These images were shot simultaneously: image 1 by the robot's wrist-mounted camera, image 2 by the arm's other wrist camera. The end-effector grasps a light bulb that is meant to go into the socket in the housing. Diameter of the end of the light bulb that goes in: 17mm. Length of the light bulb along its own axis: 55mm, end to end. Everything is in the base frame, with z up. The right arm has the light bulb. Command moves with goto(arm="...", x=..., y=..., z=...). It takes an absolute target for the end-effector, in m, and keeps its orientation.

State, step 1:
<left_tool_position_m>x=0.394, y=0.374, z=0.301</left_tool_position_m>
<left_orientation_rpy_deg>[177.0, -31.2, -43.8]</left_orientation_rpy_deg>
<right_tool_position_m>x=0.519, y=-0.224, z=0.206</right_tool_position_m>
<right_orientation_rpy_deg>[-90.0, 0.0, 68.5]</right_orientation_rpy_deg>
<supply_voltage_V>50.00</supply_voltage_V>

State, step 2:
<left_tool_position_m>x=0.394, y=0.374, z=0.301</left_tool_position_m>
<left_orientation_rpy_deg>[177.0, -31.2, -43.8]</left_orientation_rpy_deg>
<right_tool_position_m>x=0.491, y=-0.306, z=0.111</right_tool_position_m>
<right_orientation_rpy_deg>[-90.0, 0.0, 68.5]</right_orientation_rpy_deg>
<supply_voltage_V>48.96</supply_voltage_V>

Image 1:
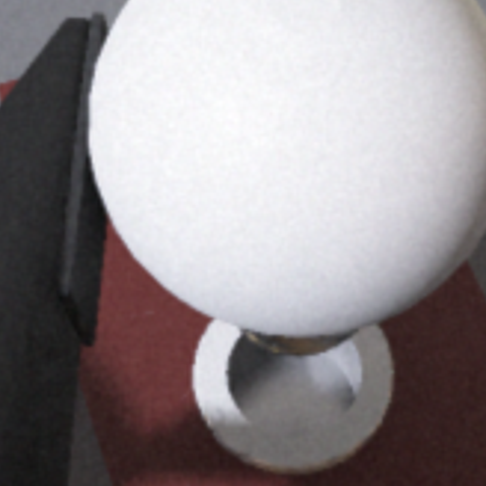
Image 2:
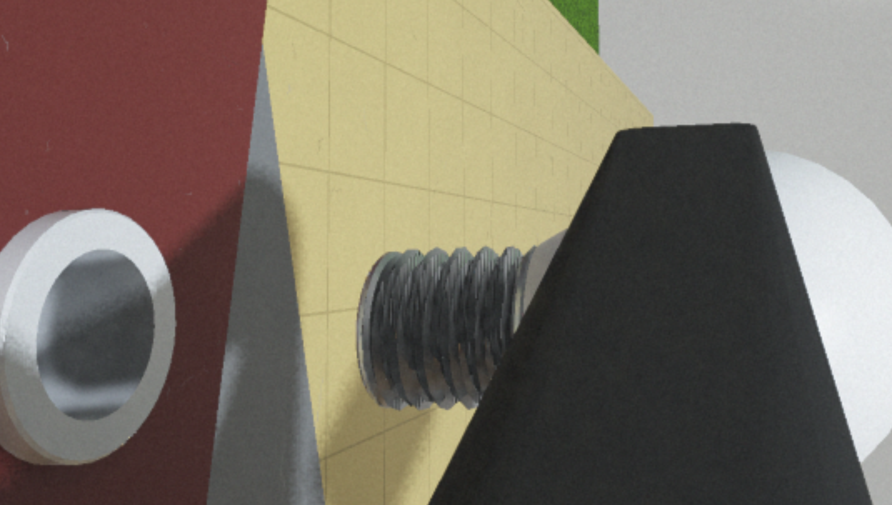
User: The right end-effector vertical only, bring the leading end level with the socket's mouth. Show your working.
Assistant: Now at x=0.491, y=-0.306, z=0.111
Move by x=0.000, y=0.000, z=-0.032
x: 0.491 + 0.000 = 0.491
y: -0.306 + 0.000 = -0.306
z: 0.111 - 0.032 = 0.079
Answer: goto(arm="right", x=0.491, y=-0.306, z=0.079)
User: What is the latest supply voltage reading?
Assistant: 48.96 V
